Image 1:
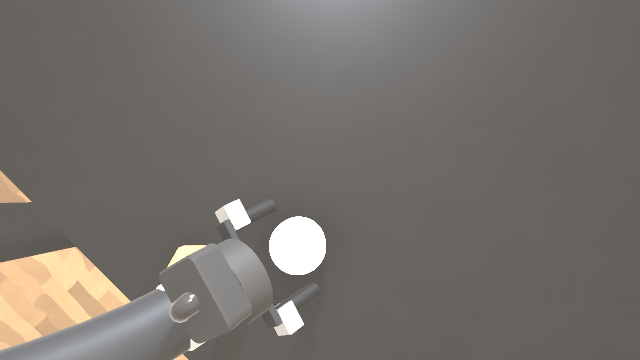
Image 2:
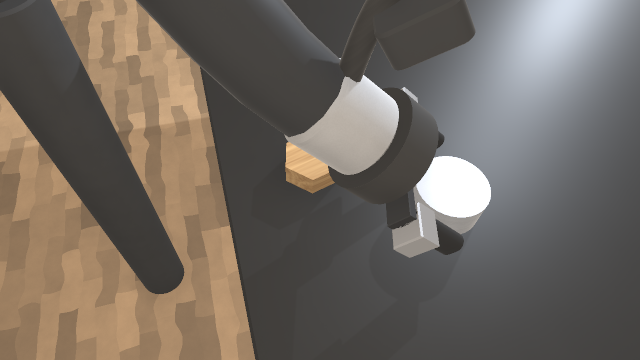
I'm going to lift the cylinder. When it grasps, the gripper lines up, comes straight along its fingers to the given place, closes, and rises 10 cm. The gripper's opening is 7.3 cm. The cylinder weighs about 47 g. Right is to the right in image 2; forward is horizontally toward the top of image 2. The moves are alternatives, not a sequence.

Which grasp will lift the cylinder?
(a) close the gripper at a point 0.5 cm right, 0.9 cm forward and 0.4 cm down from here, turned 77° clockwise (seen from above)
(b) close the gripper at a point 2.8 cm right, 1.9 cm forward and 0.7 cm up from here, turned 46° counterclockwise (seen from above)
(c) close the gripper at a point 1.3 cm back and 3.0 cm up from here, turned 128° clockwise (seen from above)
(a)

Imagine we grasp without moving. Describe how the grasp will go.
It's held firmly, and lifts cleanly.

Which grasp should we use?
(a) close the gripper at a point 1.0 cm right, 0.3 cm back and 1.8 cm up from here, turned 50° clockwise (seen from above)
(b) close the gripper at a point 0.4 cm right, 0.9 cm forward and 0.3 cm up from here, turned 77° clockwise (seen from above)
(b)

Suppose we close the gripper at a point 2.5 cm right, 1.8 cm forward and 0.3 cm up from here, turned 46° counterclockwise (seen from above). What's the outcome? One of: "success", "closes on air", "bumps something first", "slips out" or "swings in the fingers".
slips out

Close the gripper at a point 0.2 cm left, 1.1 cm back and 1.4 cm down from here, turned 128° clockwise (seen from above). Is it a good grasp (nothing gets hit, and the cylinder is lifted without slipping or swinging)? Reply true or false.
false

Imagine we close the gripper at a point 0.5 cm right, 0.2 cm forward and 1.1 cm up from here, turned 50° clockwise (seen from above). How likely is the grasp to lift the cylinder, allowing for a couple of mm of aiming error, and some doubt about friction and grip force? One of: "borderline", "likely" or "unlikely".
borderline
